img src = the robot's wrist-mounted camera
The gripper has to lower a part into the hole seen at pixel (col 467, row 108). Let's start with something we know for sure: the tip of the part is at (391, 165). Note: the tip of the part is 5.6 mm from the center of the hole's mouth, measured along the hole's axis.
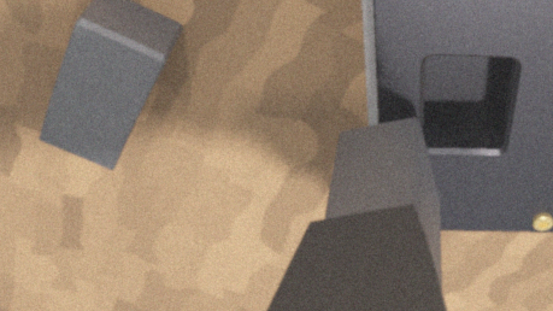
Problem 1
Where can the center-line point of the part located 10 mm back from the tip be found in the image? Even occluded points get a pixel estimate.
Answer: (390, 194)

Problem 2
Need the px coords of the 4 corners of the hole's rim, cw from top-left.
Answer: (425, 58), (517, 61), (503, 152), (422, 150)

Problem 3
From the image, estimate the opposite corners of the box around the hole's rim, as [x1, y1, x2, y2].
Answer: [422, 58, 517, 152]

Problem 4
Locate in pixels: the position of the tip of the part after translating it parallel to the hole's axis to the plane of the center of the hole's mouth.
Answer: (391, 148)

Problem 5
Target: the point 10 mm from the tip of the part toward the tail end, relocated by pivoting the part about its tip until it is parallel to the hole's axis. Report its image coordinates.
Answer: (391, 197)

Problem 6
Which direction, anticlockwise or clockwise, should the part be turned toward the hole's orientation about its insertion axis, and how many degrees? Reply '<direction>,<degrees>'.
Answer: clockwise,13

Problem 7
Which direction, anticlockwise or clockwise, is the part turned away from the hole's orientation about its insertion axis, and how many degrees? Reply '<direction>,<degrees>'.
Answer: anticlockwise,13

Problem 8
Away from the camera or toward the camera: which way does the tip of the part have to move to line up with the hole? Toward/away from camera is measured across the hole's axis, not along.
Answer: Toward

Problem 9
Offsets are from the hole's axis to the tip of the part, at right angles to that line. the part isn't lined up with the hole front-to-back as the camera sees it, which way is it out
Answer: back, away from the camera

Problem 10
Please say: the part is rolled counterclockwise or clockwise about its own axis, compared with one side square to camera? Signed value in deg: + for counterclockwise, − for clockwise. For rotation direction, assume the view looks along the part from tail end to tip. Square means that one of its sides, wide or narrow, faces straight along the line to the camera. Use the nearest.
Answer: 16

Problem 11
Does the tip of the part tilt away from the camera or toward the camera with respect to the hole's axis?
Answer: Away

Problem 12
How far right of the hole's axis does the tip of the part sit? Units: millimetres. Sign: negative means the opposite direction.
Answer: -17.2

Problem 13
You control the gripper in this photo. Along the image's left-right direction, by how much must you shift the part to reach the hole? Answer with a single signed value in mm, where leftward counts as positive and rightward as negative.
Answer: -17.2 mm

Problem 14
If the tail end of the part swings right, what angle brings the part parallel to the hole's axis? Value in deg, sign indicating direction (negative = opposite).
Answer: 1
